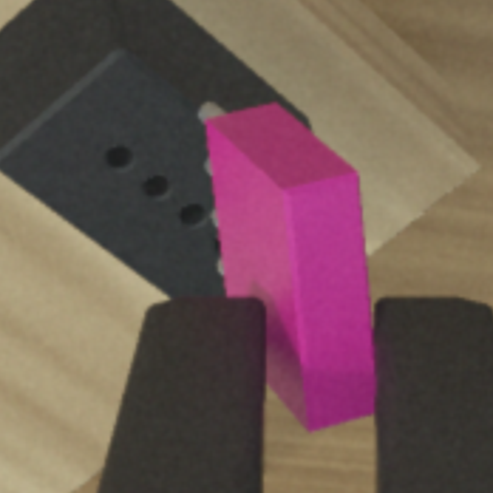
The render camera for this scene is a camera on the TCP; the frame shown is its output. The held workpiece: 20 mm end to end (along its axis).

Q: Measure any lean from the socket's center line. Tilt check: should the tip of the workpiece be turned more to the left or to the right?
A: right

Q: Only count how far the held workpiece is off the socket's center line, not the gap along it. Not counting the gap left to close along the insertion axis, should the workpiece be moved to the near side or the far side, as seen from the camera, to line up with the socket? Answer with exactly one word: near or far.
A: far

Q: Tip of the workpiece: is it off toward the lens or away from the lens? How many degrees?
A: Away from the lens, 13°

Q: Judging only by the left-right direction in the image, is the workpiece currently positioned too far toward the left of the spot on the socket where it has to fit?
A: No

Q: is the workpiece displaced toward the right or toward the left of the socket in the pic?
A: toward the right

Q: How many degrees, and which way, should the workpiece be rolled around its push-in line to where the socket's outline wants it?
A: 40° counterclockwise.

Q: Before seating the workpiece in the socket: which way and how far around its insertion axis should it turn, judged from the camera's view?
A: counterclockwise 40°

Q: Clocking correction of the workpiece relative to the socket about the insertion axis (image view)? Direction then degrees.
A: CCW 40 deg
